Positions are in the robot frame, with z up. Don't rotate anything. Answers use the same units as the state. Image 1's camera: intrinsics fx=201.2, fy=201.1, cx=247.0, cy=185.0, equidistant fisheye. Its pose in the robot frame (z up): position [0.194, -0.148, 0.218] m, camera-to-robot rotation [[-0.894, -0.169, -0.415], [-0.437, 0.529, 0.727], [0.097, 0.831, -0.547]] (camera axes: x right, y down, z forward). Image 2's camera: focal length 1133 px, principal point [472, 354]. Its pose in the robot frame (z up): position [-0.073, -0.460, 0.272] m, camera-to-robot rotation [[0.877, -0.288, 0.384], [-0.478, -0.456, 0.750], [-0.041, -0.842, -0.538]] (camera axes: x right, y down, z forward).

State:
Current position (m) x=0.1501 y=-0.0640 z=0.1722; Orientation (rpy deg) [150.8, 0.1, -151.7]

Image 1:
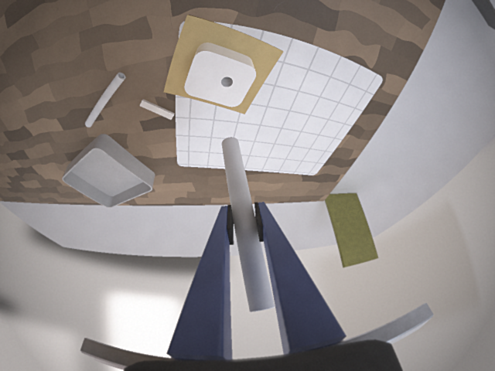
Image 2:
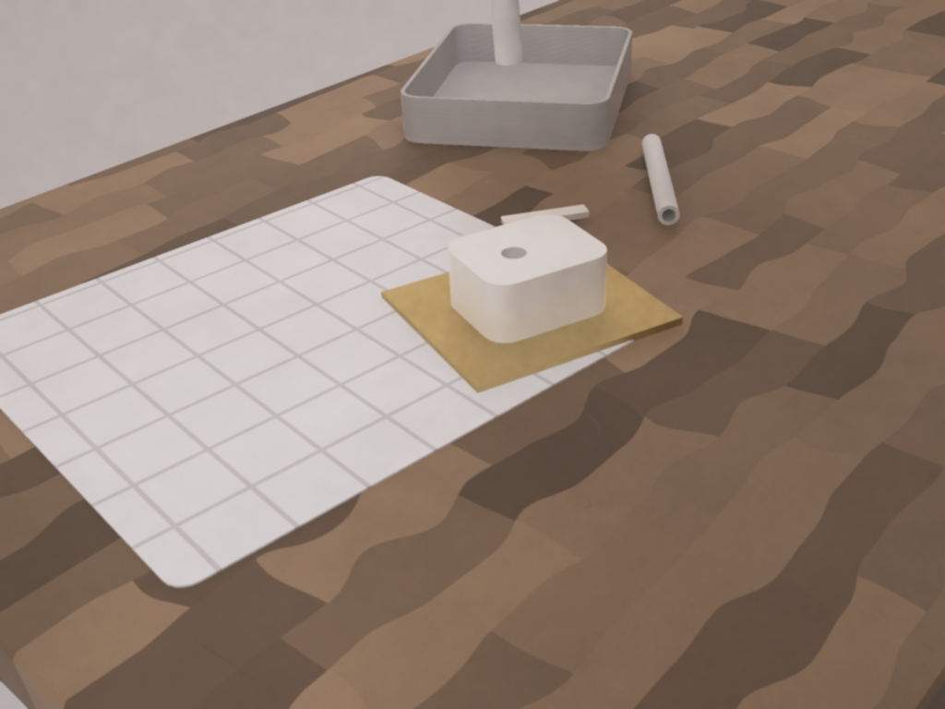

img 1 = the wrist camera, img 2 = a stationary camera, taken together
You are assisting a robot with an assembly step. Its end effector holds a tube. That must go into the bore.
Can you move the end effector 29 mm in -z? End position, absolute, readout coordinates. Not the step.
x=0.1501 y=-0.0640 z=0.1432

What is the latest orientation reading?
[150.8, 0.1, -151.7]
